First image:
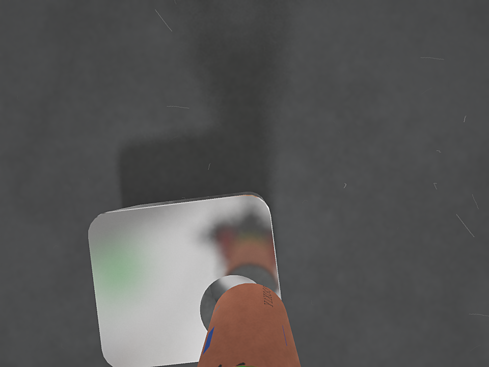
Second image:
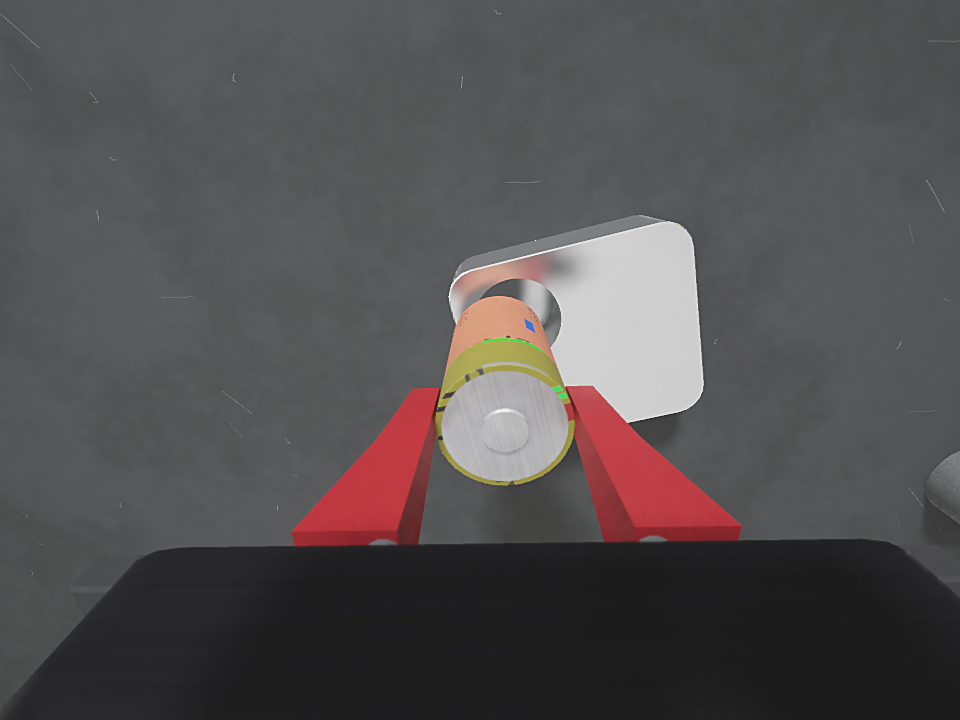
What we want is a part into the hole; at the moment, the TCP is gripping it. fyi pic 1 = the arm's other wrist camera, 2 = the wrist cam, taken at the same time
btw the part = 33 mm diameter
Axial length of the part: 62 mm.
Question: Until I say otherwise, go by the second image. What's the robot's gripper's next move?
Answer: Move the part 7.8 mm right and 2.1 mm toward the camera. Then push it straight in.
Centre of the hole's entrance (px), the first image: (234, 309)
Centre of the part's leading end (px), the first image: (249, 320)
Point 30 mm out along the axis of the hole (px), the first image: (227, 358)
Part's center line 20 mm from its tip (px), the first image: (249, 356)
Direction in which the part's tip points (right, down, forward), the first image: [0.02, 0.00, 1.00]
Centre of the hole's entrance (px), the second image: (517, 322)
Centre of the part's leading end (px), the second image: (498, 339)
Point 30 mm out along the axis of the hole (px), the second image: (523, 350)
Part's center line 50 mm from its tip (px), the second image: (503, 406)
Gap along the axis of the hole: 11.6 mm
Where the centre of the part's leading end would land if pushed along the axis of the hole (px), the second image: (498, 329)
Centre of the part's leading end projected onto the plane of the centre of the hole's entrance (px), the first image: (250, 305)
